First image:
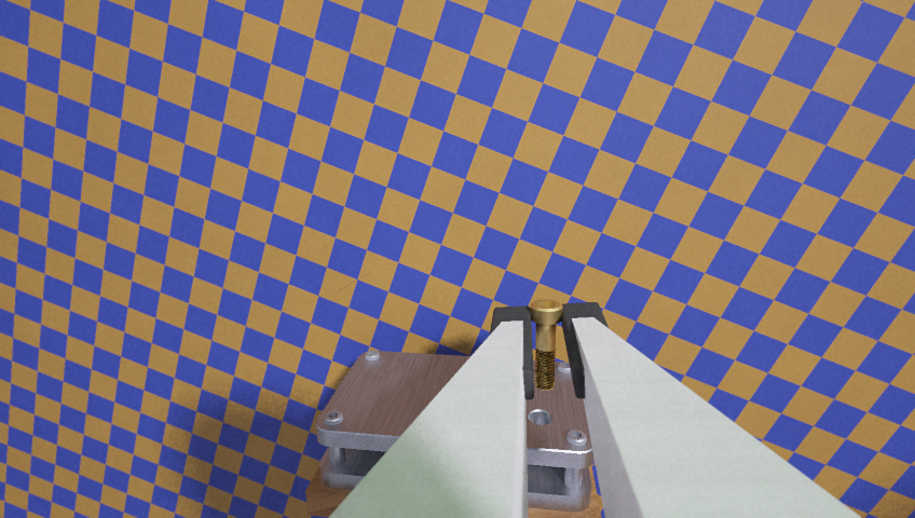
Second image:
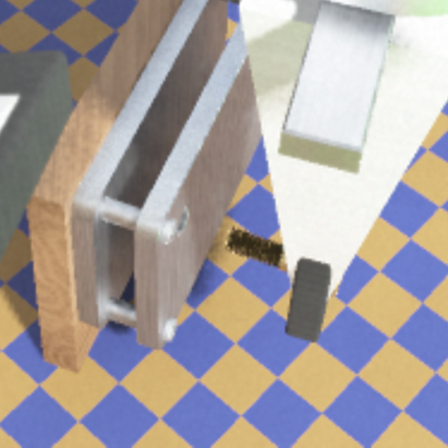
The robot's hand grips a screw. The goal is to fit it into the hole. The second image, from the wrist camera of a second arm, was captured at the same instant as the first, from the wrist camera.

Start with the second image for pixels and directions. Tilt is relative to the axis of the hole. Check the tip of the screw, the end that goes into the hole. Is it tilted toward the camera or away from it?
Toward the camera
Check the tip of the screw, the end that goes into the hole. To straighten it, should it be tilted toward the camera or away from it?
Away from it
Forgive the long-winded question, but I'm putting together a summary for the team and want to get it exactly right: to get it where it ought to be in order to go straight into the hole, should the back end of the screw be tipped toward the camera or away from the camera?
Toward
